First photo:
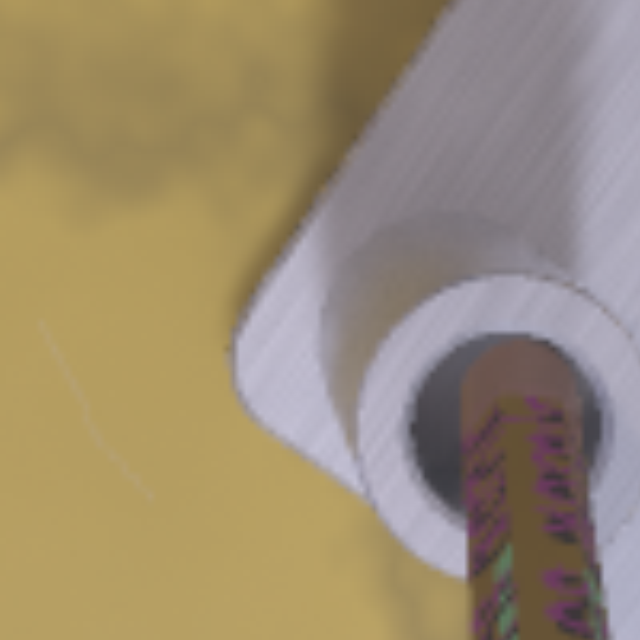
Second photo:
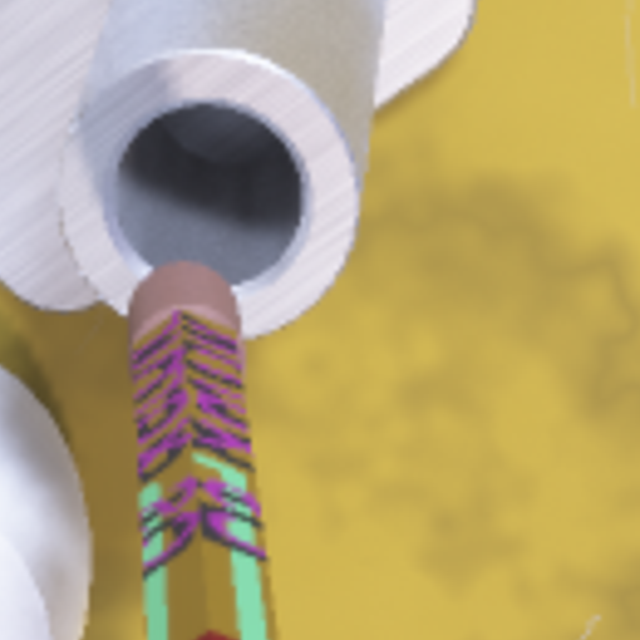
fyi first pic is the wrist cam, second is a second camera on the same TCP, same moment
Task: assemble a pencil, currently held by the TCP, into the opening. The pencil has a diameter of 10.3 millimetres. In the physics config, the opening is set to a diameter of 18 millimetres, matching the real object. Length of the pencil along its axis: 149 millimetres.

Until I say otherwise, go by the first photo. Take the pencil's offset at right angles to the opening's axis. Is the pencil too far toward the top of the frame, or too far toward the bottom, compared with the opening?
Too far toward the top
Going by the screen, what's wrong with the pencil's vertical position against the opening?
It's high
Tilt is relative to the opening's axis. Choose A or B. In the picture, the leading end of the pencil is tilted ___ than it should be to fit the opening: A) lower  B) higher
B
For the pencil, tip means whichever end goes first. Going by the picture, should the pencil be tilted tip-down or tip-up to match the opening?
tip-down
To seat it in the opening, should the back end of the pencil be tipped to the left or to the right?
right
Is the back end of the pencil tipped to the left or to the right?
left
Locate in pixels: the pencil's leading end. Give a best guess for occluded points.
(518, 395)
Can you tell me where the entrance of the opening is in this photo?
(507, 431)
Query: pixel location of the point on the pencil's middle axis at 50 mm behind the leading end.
(537, 595)
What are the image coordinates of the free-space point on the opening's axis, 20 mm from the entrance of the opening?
(532, 466)
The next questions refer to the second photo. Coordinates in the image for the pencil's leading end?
(182, 314)
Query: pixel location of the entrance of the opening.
(207, 202)
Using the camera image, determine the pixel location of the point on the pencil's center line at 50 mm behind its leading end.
(201, 508)
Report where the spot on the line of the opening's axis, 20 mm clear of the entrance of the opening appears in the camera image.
(186, 291)
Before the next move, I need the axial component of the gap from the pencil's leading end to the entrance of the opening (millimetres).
14 mm
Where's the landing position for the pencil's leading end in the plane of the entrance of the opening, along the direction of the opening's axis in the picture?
(196, 254)
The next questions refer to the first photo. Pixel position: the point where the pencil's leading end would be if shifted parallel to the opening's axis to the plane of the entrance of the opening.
(502, 374)
